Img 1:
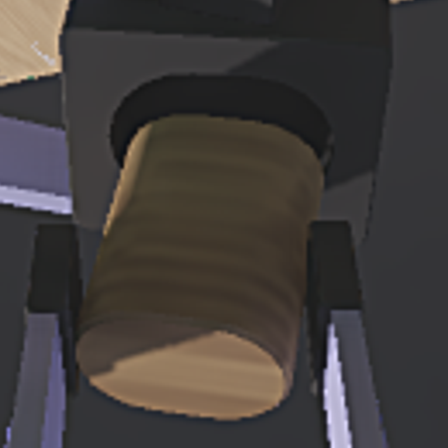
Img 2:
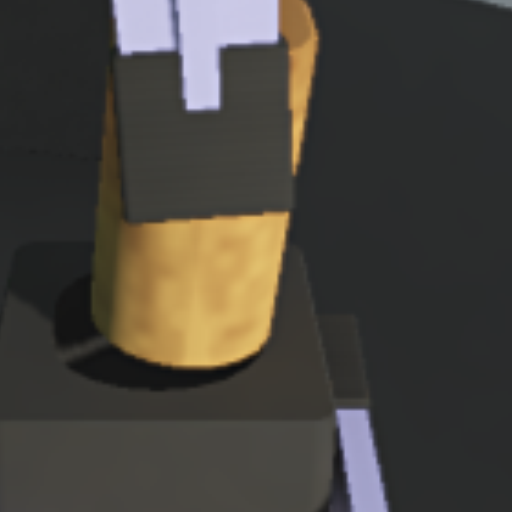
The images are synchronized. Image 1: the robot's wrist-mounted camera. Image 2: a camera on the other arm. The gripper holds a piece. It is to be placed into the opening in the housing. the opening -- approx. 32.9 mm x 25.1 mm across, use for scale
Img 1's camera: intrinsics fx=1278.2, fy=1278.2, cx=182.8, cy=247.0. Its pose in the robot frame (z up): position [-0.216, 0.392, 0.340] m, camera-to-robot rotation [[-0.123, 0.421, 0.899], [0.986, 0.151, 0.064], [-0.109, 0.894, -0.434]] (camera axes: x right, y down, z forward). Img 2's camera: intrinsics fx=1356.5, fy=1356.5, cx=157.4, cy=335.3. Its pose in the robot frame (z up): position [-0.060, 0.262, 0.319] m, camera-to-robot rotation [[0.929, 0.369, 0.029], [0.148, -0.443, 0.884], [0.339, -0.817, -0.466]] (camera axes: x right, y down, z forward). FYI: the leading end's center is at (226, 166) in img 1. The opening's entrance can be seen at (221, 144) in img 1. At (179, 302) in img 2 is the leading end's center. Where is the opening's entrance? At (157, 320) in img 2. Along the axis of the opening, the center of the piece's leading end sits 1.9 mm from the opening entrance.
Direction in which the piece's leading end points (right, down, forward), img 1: [0.18, -0.75, 0.64]
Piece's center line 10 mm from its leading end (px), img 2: (188, 230)
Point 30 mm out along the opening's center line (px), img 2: (157, 78)
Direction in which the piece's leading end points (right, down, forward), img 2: [-0.09, 0.83, 0.55]
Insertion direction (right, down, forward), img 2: [0.00, 0.88, 0.48]
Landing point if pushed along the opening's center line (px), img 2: (179, 316)
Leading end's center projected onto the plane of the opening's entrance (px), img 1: (227, 158)
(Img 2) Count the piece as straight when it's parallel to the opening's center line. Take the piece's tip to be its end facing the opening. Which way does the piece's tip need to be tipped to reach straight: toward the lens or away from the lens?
Toward the lens, by 5°.
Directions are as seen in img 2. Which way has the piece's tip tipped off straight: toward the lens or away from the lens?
Away from the lens, by 5°.
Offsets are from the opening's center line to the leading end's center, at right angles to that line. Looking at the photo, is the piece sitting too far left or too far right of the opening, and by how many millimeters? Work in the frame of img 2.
Too far right, 3 mm
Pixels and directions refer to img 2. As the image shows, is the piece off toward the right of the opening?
Yes
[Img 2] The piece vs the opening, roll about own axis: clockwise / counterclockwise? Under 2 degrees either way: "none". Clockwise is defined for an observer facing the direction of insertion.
none
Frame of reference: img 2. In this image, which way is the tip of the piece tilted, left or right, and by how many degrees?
Left, 5 degrees
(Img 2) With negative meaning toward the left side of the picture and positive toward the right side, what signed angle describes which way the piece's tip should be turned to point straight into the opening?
+5°
